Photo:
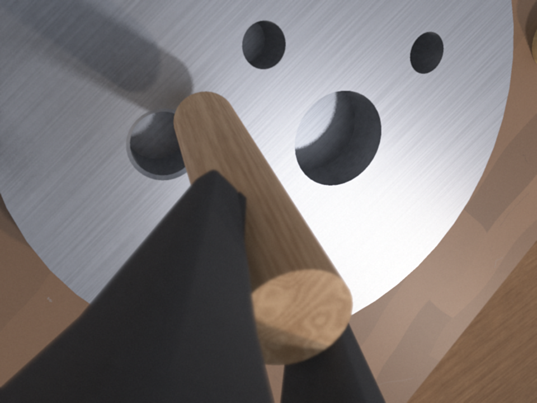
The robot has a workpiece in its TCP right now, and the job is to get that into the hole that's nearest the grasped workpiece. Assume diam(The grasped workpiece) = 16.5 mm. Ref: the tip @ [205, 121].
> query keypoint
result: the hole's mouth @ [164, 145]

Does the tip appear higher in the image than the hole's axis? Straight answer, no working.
yes

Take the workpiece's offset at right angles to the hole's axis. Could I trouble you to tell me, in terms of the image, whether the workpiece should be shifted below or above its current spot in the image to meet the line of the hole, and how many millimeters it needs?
Below, 9.5 mm

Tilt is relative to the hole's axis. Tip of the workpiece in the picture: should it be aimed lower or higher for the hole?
lower

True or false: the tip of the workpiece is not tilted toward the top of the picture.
False

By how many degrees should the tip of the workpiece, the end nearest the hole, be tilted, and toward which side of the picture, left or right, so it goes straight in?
5° to the left

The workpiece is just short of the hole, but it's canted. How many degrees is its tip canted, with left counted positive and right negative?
-5°

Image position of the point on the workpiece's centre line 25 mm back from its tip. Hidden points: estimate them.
[223, 161]

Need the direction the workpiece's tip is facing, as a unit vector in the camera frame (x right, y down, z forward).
[-0.27, -0.49, 0.83]

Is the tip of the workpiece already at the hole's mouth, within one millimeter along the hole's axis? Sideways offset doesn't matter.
no

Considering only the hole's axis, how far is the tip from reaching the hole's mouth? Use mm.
14.0 mm

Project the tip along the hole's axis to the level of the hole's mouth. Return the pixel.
[194, 110]
